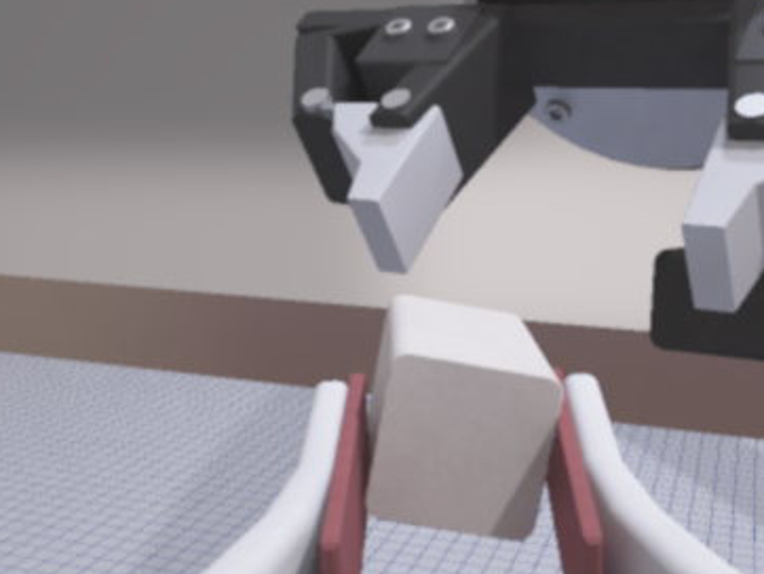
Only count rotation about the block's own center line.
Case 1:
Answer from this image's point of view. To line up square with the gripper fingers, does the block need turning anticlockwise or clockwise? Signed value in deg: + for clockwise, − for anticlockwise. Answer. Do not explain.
-13
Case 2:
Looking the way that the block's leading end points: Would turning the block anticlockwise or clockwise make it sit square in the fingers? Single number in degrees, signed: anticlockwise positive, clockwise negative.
13
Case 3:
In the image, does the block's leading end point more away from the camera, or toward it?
Away
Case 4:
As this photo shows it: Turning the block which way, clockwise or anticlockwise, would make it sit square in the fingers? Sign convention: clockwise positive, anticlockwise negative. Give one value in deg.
-13
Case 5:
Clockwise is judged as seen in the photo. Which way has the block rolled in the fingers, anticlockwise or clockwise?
Clockwise
